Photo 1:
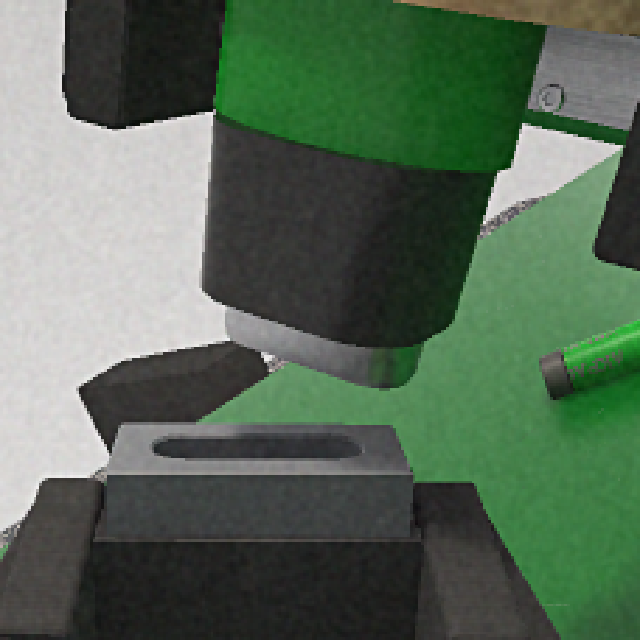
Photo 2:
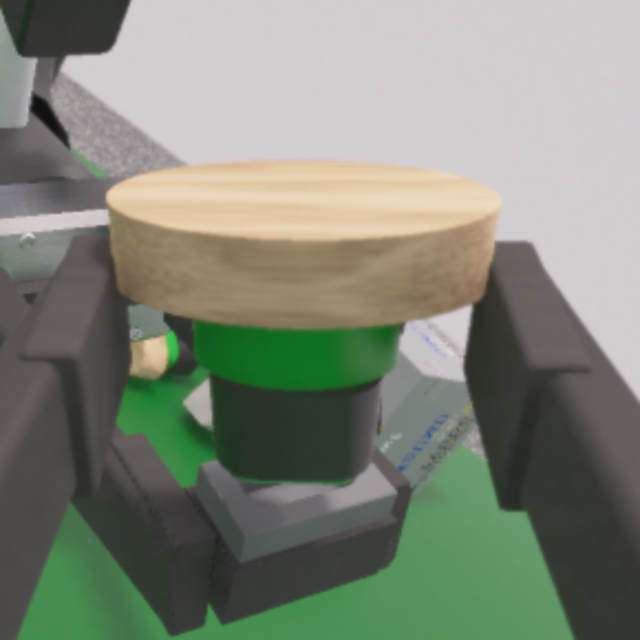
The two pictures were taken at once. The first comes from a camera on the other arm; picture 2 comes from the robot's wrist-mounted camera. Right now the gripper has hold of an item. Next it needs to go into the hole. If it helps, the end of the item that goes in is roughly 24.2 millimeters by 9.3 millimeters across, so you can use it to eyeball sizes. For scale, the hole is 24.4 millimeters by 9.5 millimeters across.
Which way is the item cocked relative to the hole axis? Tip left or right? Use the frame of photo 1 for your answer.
left
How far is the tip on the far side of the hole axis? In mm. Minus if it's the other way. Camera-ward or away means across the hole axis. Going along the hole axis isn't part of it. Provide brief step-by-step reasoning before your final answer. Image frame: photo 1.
Photo 1: tip at (316, 354), hole at (257, 445)
Photo 2: tip at (292, 467), hole at (299, 477)
Let g be the gap along the axis, d the offset away from photo 1's camera, and s the offset to the right in photo 1
s ≈ 6.6 mm
In photo 1 it looks 10.6 mm out along the axis: 0.96 g + 0.29 d - 0.01 s = 10.6
In photo 2 it looks 1.3 mm out along the axis: 0.73 g - 0.52 d - 0.43 s = 1.3
Solving: g = 9.5 mm, d = 5.4 mm
Answer: 5.4
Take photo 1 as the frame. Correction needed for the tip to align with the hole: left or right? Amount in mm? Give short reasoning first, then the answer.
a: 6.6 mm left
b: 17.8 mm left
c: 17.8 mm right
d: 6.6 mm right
Tip at (316, 354), hole at (257, 445)
Gap along the axis ≈ 9.5 mm
Pushed straight in, it lands at (313, 433)
Its miss has a component of 55.5 px right
Scale that way ≈ 8.41 px/mm
Offset = 55.5 / 8.41 = 6.6 mm
Answer: a
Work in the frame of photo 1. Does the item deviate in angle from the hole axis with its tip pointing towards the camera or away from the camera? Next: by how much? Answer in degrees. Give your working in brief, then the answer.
If it were straight, the item would be seen about 77° from end-on
It's seen about 70° from end-on
Its tail end leans 77 - 70 = 7° towards the camera, so its tip points away from the camera
Answer: away, 7°
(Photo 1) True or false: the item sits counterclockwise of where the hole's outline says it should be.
False.
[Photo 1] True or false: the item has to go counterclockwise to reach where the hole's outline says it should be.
True.
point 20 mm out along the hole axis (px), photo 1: (261, 268)
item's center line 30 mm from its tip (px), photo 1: (368, 74)
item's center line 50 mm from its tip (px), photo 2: (300, 210)
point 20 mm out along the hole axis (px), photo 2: (322, 398)
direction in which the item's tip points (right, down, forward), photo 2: [0.02, 0.83, 0.56]
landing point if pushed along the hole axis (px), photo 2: (282, 504)
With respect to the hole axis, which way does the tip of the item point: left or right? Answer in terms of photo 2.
right
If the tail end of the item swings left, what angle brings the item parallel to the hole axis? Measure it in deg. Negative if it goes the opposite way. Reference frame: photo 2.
-11
